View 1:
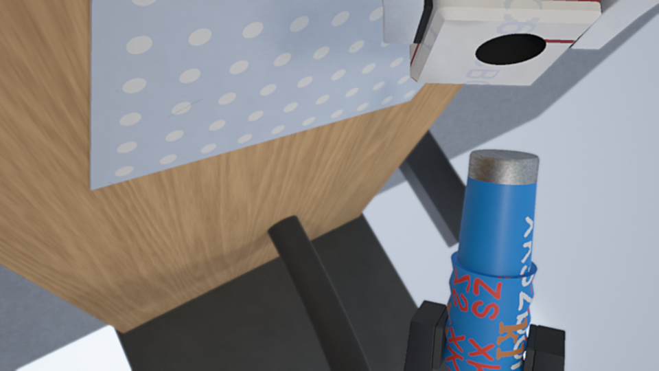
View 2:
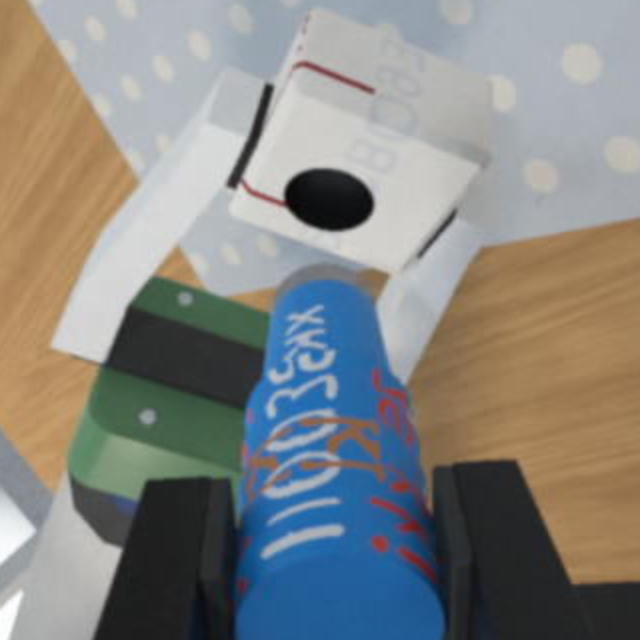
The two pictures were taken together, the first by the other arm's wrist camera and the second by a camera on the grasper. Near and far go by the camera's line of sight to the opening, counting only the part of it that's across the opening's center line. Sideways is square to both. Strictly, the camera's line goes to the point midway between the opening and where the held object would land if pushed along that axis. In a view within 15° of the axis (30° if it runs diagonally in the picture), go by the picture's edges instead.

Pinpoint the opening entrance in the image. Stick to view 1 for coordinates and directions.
(509, 50)

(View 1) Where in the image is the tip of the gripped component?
(504, 153)

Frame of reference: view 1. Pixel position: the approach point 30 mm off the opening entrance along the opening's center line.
(515, 146)

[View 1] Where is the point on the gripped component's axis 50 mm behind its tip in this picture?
(488, 309)

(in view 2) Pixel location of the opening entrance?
(328, 200)

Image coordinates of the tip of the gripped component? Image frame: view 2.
(323, 307)

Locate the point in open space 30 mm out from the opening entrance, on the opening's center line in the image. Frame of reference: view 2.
(308, 312)

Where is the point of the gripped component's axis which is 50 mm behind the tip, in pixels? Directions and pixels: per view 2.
(333, 497)

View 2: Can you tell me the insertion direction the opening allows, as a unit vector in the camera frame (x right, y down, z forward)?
[0.13, -0.73, 0.68]

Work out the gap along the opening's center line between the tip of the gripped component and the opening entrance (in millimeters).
30.9 mm

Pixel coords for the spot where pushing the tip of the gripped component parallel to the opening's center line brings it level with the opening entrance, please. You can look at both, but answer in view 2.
(343, 190)

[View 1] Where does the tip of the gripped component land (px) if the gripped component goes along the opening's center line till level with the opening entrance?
(499, 57)

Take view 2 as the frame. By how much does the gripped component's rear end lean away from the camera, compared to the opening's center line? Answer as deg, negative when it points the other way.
-24

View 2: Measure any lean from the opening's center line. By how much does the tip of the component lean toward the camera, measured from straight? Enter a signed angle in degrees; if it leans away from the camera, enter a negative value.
-24°

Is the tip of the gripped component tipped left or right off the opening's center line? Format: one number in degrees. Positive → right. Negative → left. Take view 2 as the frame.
-6

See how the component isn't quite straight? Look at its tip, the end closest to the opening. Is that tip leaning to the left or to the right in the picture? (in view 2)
Left

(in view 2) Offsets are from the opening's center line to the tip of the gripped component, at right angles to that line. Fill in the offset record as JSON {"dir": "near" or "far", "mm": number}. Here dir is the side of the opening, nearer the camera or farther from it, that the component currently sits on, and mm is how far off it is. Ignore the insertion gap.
{"dir": "near", "mm": 4.0}

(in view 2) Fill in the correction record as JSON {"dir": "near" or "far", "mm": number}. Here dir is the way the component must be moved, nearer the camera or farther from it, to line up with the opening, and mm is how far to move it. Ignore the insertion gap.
{"dir": "far", "mm": 4.0}

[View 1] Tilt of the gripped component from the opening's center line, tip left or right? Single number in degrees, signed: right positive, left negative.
8

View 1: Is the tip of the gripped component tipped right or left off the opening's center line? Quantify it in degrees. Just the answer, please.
right, 8°
